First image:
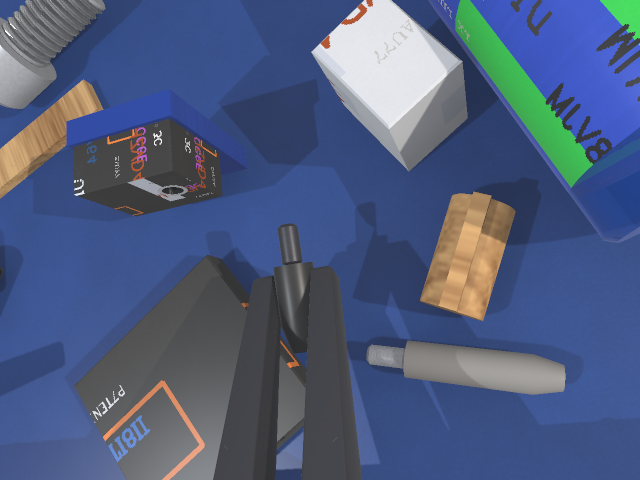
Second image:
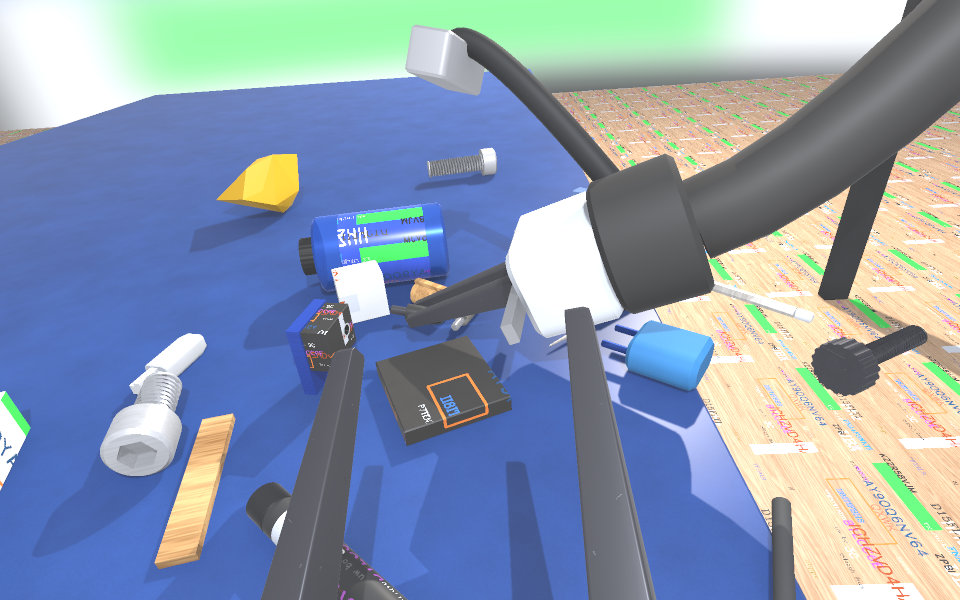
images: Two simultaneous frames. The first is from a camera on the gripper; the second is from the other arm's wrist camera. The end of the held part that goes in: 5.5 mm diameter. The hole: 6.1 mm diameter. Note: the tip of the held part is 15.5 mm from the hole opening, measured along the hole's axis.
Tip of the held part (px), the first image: [287, 224]
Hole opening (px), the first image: [172, 190]
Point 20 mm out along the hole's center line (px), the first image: [176, 258]
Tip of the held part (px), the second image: [391, 309]
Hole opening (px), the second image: [346, 329]
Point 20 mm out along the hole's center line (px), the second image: [379, 331]
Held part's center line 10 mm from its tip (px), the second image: [406, 311]
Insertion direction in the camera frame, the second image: [-0.98, -0.04, 0.20]
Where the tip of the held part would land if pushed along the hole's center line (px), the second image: [368, 308]
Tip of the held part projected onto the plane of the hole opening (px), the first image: [281, 171]
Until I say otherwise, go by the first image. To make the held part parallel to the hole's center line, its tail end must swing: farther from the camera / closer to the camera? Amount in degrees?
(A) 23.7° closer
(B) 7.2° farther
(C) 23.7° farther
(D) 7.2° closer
D
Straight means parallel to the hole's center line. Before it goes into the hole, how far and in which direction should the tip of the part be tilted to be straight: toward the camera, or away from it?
7.2° away from the camera
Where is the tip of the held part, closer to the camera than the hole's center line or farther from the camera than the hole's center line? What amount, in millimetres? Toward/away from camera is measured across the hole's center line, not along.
10.2 mm closer
